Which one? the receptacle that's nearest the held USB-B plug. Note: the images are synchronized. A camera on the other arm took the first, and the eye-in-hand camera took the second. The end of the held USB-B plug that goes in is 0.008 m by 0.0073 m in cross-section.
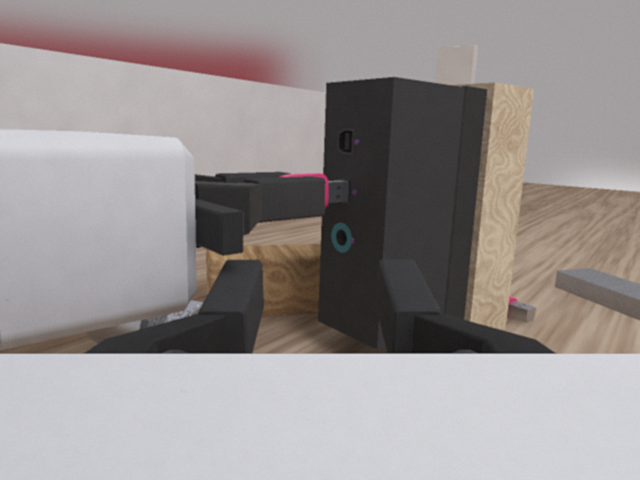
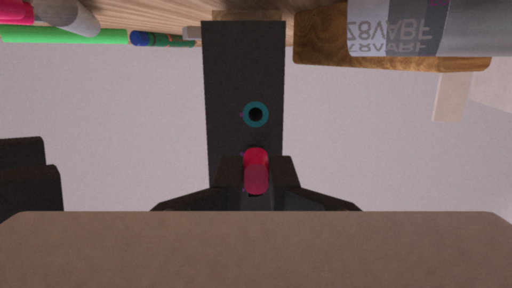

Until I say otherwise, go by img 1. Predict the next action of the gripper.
It's lined up and straight, so slide it straight in.
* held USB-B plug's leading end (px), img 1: x=343, y=190
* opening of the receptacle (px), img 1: x=343, y=190
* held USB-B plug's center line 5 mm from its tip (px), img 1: x=333, y=191
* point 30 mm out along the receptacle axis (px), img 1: x=282, y=194
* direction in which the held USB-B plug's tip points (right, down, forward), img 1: [0.77, -0.11, 0.62]
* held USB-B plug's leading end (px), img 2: x=255, y=153
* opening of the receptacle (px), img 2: x=255, y=153
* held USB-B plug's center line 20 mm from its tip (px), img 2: x=255, y=169
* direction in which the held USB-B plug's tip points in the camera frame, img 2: [-0.01, -0.30, 0.95]
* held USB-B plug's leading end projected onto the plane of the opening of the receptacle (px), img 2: x=255, y=153
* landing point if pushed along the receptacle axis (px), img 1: x=343, y=190
